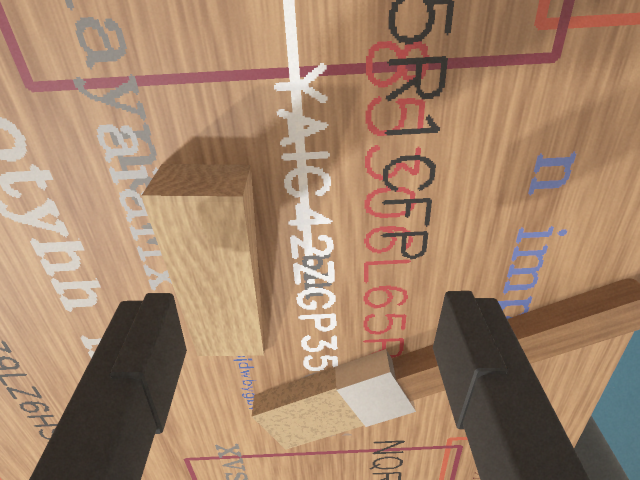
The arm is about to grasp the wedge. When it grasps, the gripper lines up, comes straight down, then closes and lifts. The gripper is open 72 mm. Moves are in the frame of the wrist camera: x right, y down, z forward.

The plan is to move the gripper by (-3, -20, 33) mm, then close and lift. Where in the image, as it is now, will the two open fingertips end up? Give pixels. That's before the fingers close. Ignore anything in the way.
(201, 249) and (404, 248)

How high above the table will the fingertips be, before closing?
10 mm

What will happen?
A finger hits the wedge on the way in.

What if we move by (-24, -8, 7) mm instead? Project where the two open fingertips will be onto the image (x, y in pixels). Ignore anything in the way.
(108, 292) and (352, 290)

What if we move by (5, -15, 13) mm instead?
(211, 264) and (444, 263)
